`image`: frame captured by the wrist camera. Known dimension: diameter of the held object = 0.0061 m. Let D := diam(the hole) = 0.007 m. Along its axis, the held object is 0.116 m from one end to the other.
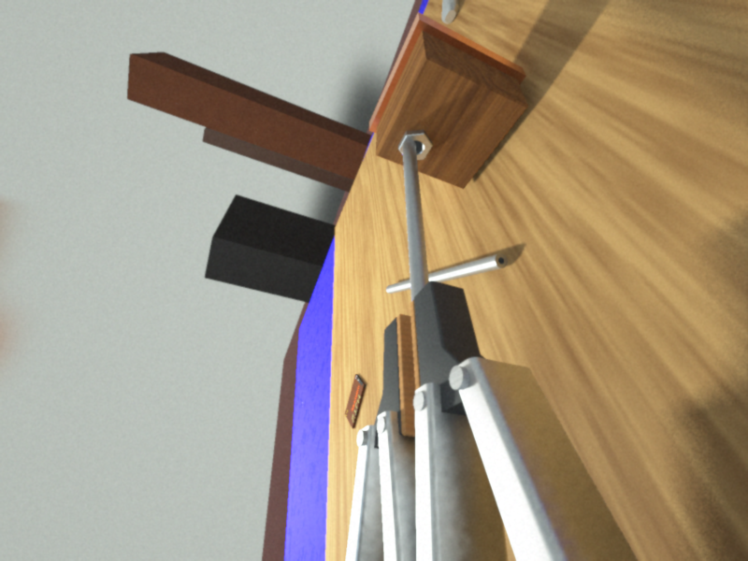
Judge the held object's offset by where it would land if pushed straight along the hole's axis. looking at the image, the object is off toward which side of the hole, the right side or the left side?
the left side
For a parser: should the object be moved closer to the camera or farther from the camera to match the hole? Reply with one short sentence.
It should be moved farther from the camera.
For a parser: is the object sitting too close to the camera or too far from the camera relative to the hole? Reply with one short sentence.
It is too close to the camera.
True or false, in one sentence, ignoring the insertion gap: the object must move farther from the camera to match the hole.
True, it must move farther from the camera.
